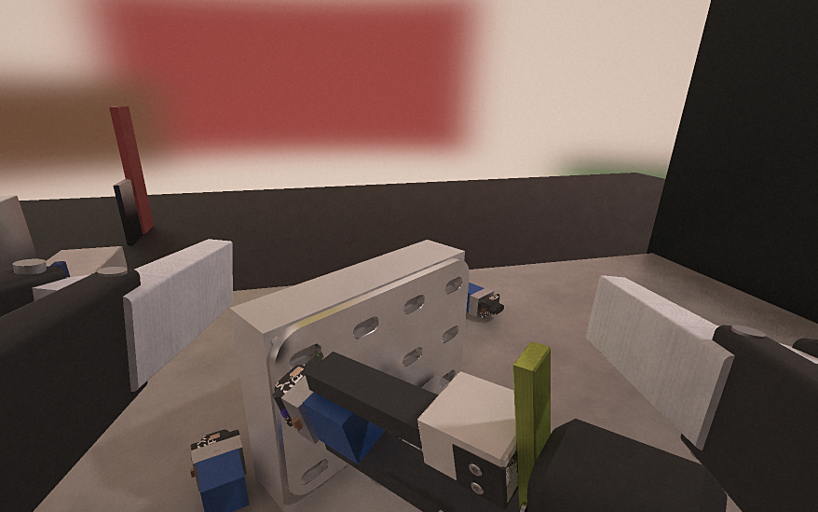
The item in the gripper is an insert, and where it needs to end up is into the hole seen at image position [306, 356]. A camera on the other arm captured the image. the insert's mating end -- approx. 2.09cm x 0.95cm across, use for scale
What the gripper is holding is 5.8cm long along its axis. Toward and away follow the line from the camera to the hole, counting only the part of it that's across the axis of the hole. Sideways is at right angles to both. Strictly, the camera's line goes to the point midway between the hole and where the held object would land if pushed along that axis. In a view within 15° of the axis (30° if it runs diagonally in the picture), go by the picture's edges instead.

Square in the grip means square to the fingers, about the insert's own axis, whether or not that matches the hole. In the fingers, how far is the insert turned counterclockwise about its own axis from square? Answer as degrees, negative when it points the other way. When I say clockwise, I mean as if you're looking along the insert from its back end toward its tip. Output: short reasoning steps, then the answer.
Across its tip, its midline runs from (275, 392) to (302, 367)
Square in the fingers, that would run from (274, 391) to (303, 369)
So it's rolled about 7° counterclockwise
=> 7
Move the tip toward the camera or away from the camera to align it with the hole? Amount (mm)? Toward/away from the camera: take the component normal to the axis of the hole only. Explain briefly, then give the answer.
Tip at (289, 379), hole at (306, 356)
Gap along the axis ≈ 10.9 mm
Pushed straight in, it lands at (278, 370)
Its miss has a component of 12.8 px toward the camera
Scale that way ≈ 1.26 px/mm
Offset = 12.8 / 1.26 = 10.2 mm
=> 10.2 mm away
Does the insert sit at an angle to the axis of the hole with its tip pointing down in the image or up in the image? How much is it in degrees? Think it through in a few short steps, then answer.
Tip at (289, 379)
50 mm back along its center line: (356, 415)
If it were straight, that would be at (349, 430)
The difference has a component of 16.4 px up in the image
At about 2.33 px/mm, that's 16.4 / 2.33 = 7.0 mm
Its back end leans asin(7.0 / 50) = 8° that way, so its tip points down in the image
=> 8° down
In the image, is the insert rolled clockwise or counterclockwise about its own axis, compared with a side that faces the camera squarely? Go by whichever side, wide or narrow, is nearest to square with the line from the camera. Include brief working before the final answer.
Across its tip, its midline runs from (275, 392) to (302, 367)
Square to the camera, that would run from (279, 397) to (298, 363)
So it's rolled about 27° clockwise
=> clockwise
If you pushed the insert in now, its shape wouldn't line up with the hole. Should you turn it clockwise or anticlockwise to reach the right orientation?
Turn it clockwise.
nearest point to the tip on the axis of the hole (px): (317, 364)
